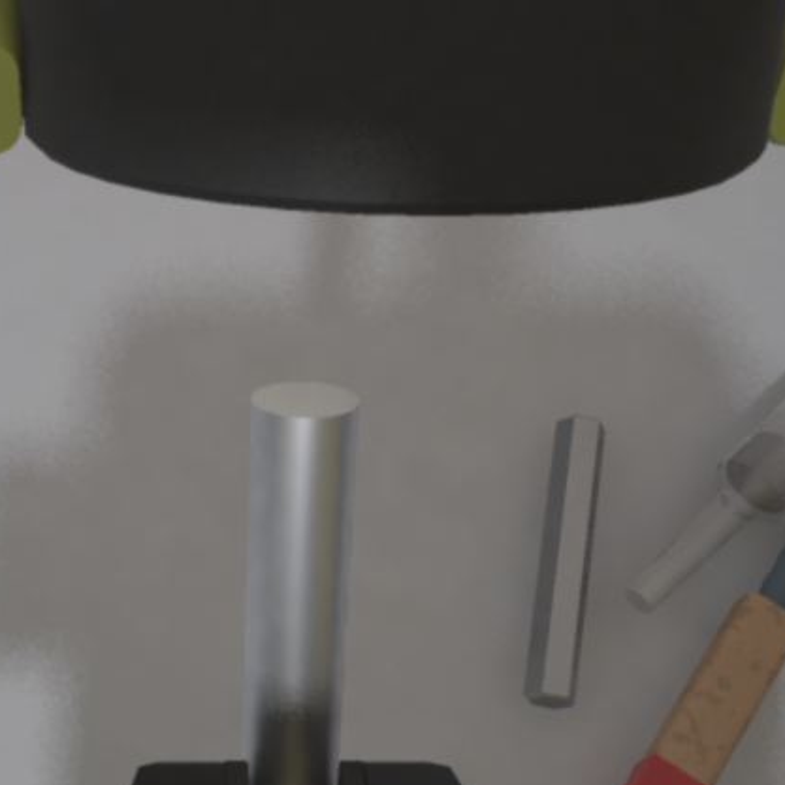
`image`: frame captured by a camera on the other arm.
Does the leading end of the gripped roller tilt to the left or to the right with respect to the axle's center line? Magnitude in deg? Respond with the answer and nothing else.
0.0°
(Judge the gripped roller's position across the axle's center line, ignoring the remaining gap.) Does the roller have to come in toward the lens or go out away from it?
in
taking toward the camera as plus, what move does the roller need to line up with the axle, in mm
+3.8 mm
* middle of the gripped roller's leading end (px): (384, 136)
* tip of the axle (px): (305, 399)
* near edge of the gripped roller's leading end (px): (388, 219)
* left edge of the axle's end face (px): (251, 397)
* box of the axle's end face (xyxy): [251, 381, 359, 417]
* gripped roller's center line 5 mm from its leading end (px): (389, 54)
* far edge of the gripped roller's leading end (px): (381, 81)
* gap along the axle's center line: 16.4 mm
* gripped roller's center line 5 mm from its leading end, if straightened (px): (389, 54)
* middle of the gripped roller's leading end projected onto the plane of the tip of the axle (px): (369, 383)
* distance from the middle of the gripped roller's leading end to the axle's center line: 5.7 mm
